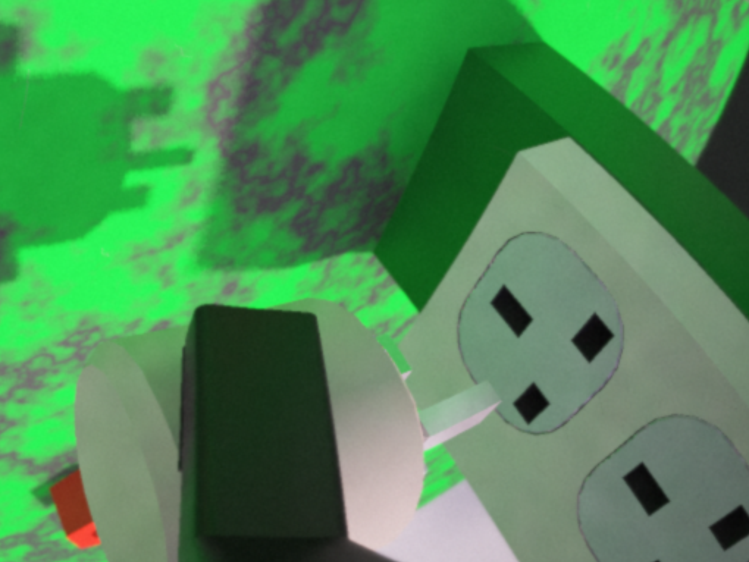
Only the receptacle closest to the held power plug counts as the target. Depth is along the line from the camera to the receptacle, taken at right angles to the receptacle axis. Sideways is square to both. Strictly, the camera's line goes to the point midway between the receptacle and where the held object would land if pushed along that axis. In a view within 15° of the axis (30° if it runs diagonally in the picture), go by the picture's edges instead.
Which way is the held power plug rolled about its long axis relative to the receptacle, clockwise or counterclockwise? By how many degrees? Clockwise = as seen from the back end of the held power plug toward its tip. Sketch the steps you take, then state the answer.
Across its tip, its midline runs from (385, 339) to (454, 447)
Matched to the receptacle, that would run from (385, 339) to (454, 447)
So it's rolled about 0°
Final answer: 0°

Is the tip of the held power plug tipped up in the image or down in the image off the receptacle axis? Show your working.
Tip at (419, 392)
50 mm back along its center line: (138, 486)
If it were straight, that would be at (140, 502)
The difference has a component of 15.8 px up in the image
At about 7.22 px/mm, that's 15.8 / 7.22 = 2.2 mm
Its back end leans asin(2.2 / 50) = 3° that way, so its tip points down in the image
Final answer: Down

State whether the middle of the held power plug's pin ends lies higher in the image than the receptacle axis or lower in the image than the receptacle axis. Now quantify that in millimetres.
Higher, 1.3 mm

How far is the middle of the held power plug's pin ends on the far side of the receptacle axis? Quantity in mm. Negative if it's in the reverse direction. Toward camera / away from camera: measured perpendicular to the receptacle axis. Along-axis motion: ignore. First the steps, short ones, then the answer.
Tip at (419, 392), receptacle at (533, 338)
Gap along the axis ≈ 34.9 mm
Pushed straight in, it lands at (537, 328)
Its miss has a component of 8.8 px towards the camera
Scale that way ≈ 3.84 px/mm
Offset = 8.8 / 3.84 = 2.3 mm
Final answer: -2.3
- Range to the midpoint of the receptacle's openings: 14.2 cm
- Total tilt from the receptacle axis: 3°
